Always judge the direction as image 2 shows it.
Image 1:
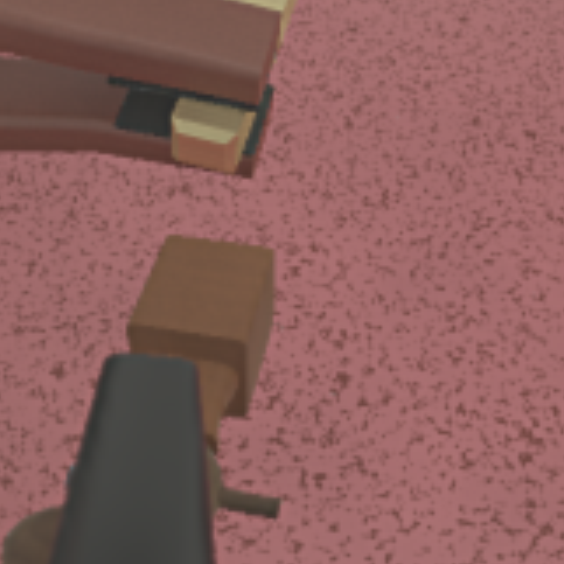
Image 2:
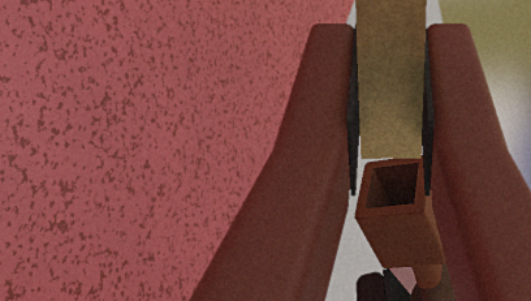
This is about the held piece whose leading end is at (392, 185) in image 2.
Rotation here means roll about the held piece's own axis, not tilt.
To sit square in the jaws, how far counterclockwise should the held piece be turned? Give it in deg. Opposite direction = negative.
9.0

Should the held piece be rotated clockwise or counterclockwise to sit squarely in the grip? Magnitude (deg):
9.0° counterclockwise
